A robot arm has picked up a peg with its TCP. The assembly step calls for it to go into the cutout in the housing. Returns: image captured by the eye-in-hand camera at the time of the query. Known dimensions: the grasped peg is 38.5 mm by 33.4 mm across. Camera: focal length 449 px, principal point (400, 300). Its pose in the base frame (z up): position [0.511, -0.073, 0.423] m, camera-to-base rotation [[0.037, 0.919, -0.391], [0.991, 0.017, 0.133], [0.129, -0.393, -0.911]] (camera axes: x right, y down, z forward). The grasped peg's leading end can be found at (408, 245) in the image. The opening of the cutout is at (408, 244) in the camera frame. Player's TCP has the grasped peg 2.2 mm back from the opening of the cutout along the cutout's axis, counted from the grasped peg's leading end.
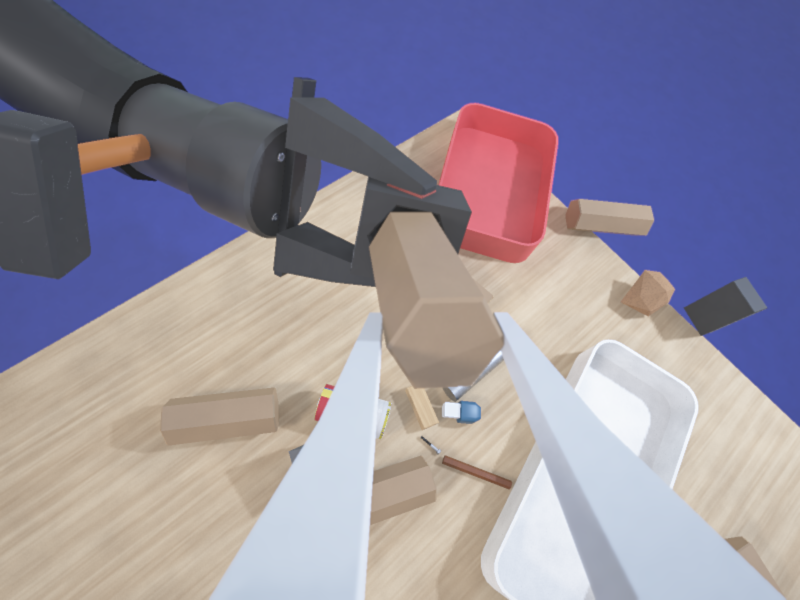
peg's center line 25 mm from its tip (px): (416, 265)
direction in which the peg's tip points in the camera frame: [-0.12, -0.46, 0.88]
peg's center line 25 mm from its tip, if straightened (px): (411, 269)
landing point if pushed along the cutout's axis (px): (408, 243)
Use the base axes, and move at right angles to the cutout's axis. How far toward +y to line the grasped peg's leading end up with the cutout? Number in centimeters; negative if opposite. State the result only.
0.0
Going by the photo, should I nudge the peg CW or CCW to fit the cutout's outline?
Nudge it 10.8° CW.
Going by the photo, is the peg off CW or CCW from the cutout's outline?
It's off 10.8° CCW.
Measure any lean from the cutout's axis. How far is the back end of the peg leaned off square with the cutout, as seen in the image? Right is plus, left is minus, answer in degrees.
5.8°
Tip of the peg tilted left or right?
Left
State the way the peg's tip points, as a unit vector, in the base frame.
[-0.77, -0.01, -0.63]
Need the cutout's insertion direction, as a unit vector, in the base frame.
[-0.81, 0.08, -0.58]
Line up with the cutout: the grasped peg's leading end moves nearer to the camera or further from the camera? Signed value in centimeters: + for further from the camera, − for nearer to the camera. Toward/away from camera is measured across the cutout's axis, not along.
0.0
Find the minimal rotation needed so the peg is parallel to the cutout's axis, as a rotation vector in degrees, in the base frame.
[3, 4, -4]
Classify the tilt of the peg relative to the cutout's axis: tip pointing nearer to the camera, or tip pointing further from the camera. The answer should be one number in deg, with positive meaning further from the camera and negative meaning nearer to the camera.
2.7
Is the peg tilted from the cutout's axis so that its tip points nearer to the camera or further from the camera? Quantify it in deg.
2.7° further
